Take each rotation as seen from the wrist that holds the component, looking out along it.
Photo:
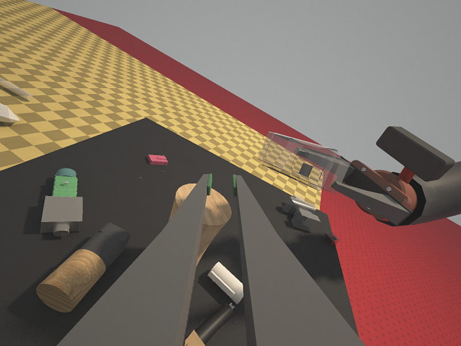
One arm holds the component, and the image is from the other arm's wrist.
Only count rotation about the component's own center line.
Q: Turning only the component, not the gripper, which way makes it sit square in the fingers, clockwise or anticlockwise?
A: Anticlockwise
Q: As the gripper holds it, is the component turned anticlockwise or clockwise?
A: Clockwise
